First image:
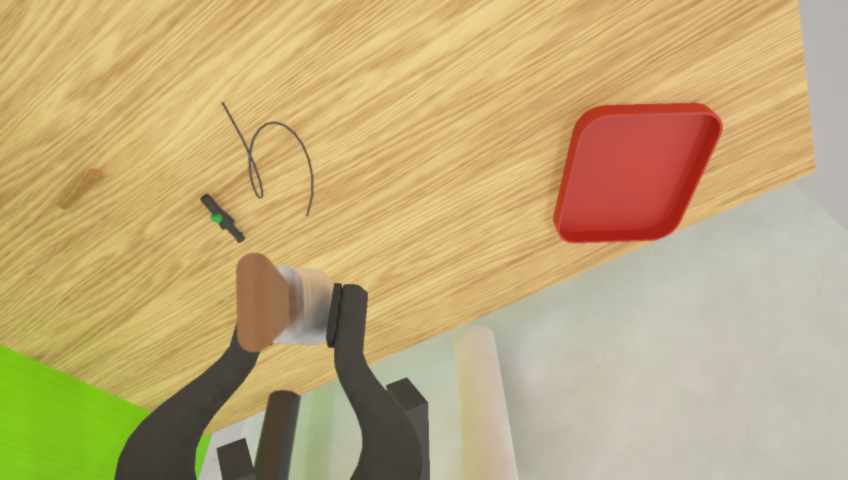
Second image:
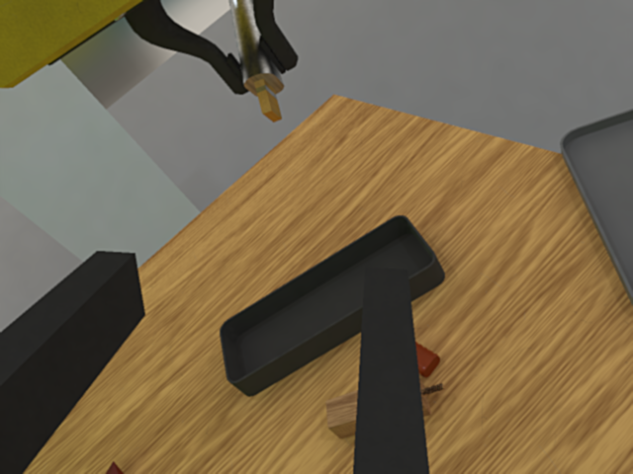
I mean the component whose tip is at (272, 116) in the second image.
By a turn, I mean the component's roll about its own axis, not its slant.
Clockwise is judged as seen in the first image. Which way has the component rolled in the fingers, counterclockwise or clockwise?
Counterclockwise
